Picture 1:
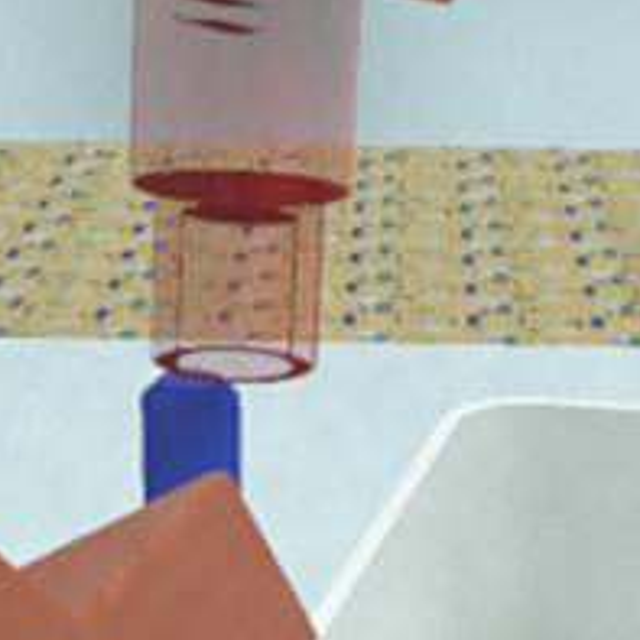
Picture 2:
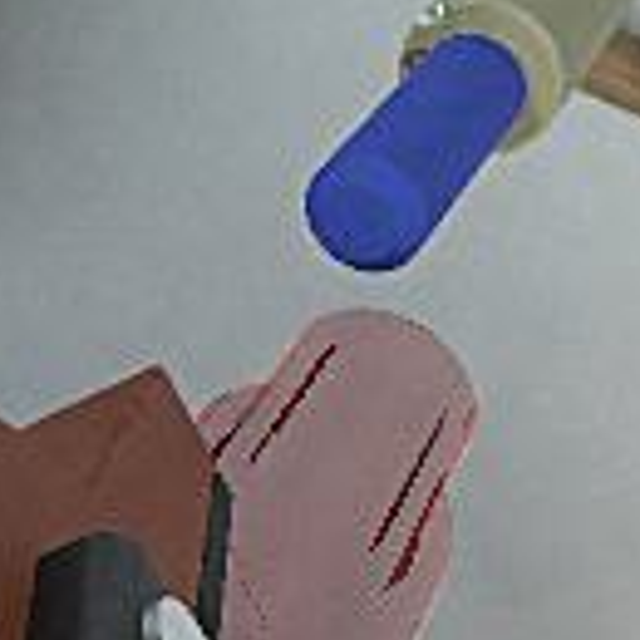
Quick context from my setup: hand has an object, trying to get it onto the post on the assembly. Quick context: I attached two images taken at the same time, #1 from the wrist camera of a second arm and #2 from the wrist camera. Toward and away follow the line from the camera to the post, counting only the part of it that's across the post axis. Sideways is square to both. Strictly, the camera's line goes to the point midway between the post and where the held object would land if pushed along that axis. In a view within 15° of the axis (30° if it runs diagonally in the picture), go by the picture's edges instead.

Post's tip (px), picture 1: [190, 378]
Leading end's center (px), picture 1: [233, 364]
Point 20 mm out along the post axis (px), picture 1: [186, 142]
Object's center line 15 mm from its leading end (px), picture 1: [240, 177]
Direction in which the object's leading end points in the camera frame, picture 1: [-0.06, 0.94, 0.33]
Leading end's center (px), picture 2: [377, 398]
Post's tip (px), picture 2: [357, 224]
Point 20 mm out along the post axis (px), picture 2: [232, 373]
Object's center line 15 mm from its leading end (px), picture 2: [302, 521]
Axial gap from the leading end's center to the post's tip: 4.1 mm
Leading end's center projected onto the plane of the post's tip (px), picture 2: [397, 368]
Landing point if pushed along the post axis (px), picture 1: [234, 413]
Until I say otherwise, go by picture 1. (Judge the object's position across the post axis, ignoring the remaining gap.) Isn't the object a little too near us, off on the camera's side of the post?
Yes
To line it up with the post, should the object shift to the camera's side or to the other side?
the other side
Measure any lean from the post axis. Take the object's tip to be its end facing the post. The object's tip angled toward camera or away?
toward
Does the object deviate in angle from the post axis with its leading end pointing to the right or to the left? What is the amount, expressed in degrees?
3 degrees left
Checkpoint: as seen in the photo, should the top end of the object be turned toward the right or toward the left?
left
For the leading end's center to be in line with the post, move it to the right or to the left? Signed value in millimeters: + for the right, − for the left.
-3.6
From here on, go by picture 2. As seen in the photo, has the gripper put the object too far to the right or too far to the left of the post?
It has put it too far to the right.
